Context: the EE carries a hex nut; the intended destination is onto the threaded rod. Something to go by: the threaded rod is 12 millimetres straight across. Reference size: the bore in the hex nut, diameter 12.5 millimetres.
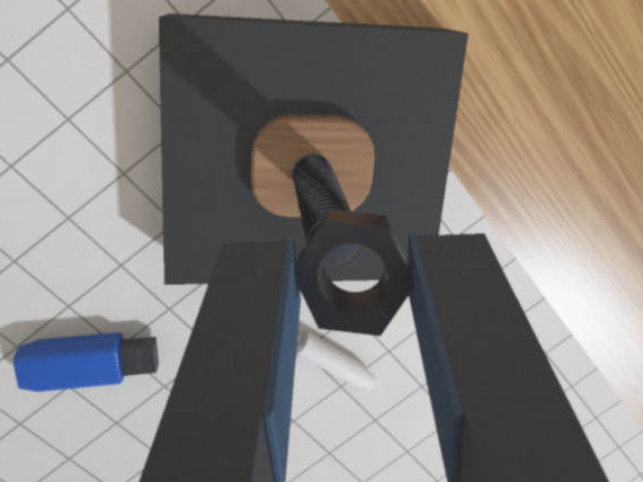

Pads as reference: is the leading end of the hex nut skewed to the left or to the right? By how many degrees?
3° right
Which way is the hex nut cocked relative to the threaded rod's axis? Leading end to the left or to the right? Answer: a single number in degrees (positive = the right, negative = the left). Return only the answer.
8
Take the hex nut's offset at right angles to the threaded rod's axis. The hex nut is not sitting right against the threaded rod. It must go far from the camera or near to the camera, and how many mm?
Near to the camera, by 2.0 mm.
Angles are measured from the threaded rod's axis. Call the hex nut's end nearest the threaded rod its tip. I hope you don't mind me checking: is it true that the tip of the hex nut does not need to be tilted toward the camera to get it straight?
No
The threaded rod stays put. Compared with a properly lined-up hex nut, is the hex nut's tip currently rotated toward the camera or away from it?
The tip is rotated 19° away from the camera.
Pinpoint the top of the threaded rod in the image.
[334, 241]
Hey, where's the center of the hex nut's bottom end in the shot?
[353, 260]
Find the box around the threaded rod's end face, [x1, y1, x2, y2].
[307, 216, 361, 265]
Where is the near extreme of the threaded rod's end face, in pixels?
[326, 218]
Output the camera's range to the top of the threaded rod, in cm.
10.0 cm
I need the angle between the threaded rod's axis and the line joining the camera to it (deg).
33
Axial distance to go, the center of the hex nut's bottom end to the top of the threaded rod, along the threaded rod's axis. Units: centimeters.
0.56 cm
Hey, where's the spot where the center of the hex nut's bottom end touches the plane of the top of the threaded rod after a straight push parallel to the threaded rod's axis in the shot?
[348, 244]
